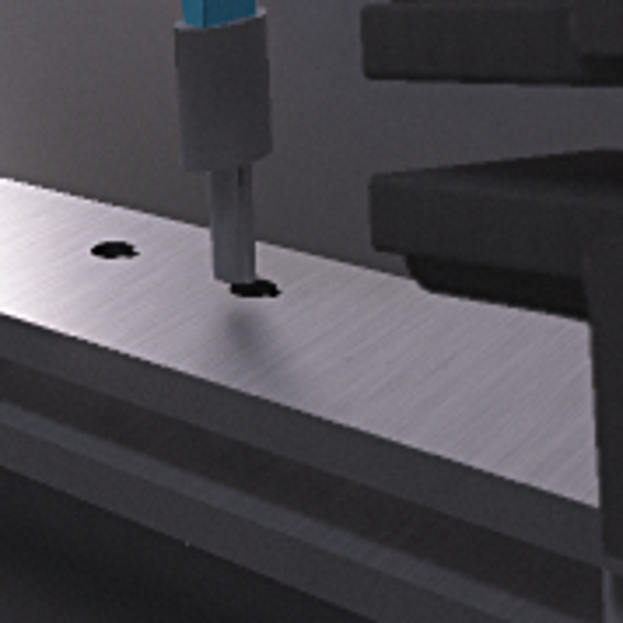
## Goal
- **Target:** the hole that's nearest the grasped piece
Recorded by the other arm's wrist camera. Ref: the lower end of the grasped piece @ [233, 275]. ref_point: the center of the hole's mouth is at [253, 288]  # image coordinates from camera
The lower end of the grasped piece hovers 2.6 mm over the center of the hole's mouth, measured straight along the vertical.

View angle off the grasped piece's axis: 68°
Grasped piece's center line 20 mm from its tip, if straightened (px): [224, 114]
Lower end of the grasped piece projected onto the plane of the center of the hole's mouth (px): [234, 296]
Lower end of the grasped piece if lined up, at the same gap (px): [252, 267]

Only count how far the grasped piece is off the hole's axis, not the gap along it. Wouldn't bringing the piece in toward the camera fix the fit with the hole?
No

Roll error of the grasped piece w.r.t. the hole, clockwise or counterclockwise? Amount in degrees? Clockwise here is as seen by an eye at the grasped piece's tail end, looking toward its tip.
Unclear from this view: probably between 37° clockwise and 3° clockwise. I'd look again from closer, or from another side.

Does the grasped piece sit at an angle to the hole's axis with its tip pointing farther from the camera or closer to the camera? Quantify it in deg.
1° closer

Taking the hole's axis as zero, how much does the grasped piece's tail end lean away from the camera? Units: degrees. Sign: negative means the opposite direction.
1

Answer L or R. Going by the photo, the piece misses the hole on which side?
L

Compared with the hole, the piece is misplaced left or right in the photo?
Left
